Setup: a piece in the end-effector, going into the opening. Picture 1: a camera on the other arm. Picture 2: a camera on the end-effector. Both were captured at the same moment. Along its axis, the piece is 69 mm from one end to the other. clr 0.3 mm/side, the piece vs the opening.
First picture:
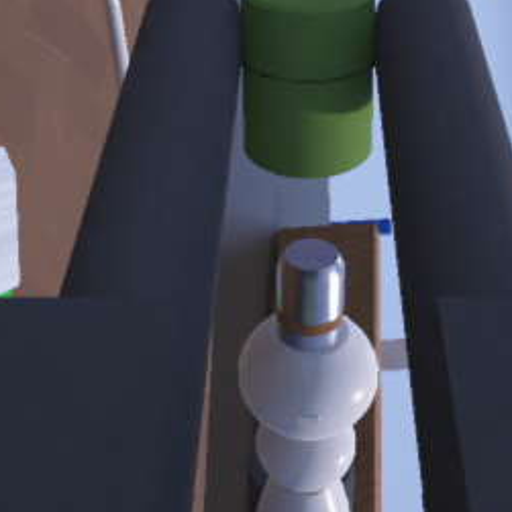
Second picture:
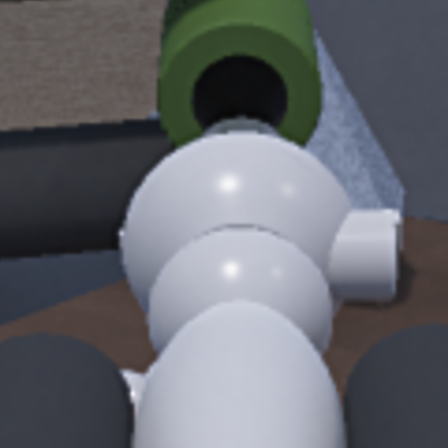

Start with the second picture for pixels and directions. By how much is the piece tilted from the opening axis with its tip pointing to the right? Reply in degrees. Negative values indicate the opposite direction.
1
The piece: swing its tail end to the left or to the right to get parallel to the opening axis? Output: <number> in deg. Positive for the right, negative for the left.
1
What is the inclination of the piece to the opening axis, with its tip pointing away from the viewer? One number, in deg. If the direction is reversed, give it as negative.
-1
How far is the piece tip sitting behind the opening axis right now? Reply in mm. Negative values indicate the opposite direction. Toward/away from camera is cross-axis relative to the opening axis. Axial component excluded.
-1
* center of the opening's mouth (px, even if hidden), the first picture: (308, 147)
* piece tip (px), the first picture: (311, 254)
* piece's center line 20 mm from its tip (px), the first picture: (307, 370)
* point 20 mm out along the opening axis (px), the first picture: (308, 270)
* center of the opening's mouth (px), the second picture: (239, 100)
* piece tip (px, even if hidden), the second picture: (241, 156)
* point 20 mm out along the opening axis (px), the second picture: (242, 172)
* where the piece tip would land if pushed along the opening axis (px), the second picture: (239, 96)
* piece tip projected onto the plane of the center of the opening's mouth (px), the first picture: (311, 147)
